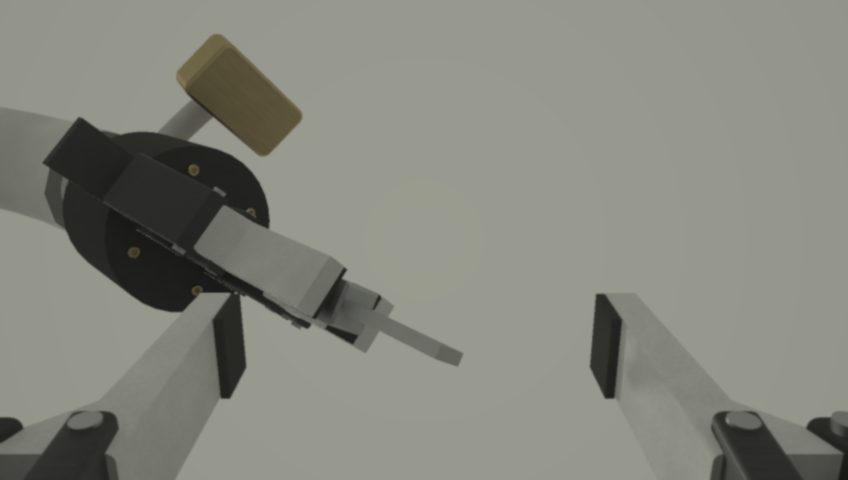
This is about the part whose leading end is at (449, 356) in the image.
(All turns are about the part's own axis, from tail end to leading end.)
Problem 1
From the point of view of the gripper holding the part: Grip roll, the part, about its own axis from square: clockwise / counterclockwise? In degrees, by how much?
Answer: 12 degrees clockwise
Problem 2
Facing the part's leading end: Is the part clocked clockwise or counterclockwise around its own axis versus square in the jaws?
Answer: Counterclockwise
